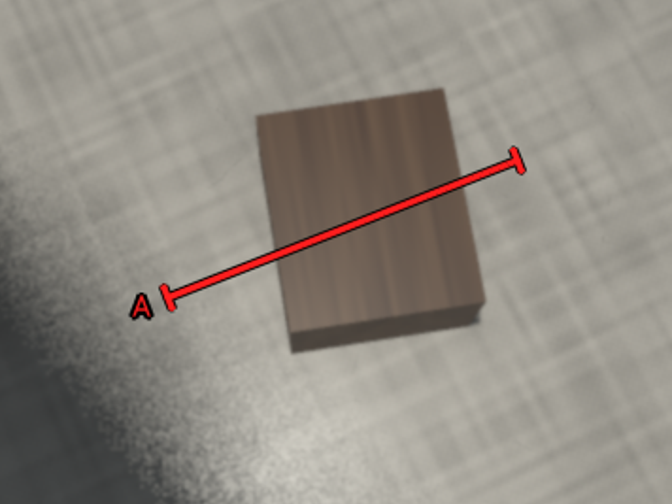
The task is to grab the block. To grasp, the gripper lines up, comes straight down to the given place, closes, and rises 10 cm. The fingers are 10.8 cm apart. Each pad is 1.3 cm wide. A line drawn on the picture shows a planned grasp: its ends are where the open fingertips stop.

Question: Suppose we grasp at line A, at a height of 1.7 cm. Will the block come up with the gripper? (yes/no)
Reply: yes
